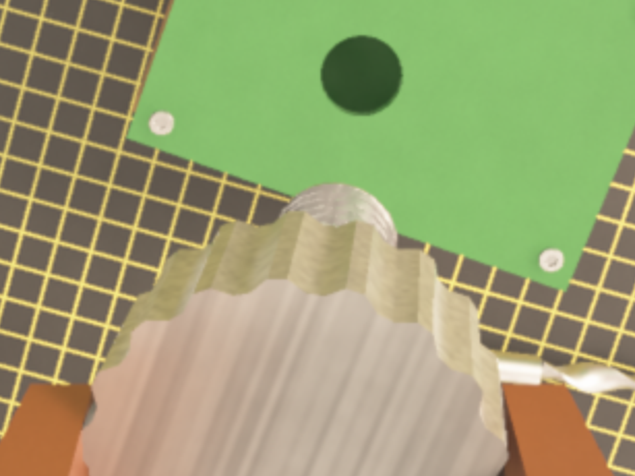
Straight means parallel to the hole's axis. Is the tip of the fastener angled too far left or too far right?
Too far right
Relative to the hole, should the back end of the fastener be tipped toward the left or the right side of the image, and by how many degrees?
Toward the right side, 6.2 degrees
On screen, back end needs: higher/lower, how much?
Higher, 5.3°
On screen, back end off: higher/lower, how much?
Lower, 5.3°
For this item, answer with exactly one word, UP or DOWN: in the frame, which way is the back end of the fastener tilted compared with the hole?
DOWN
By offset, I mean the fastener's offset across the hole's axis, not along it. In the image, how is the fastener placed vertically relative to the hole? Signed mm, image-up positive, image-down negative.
-4.1 mm
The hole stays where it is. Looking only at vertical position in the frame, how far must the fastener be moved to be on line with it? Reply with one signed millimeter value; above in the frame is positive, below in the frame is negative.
+4.1 mm
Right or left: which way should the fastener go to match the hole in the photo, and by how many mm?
Right, 7.7 mm
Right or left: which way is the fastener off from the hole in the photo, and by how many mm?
Left, 7.7 mm
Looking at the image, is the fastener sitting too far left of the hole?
Yes
